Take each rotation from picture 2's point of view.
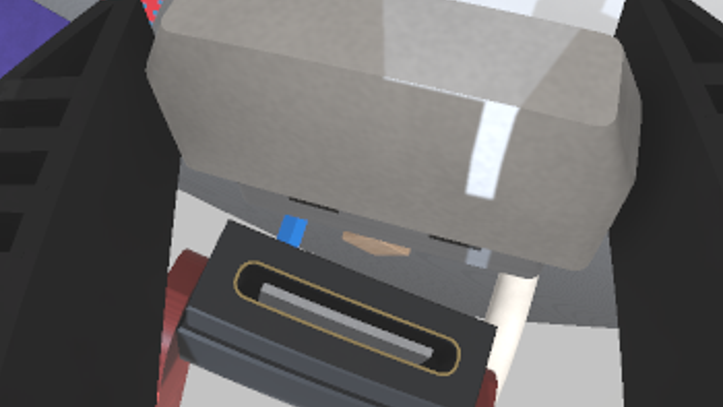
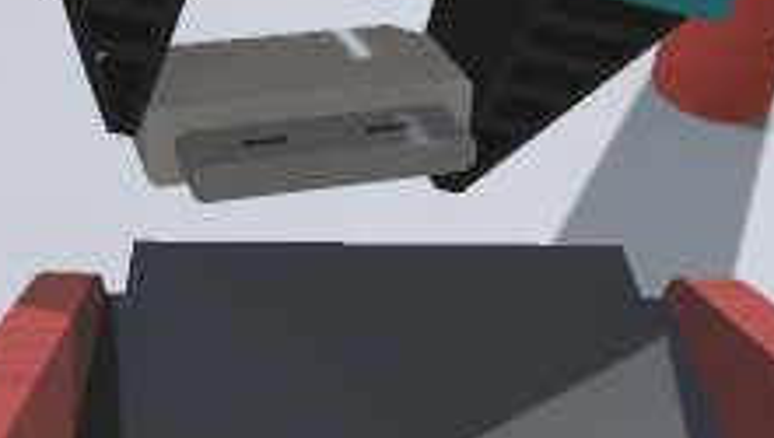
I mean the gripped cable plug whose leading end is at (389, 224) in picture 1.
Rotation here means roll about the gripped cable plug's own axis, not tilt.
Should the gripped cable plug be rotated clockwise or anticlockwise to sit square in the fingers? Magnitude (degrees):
18° clockwise
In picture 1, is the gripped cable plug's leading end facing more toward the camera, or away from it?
Away
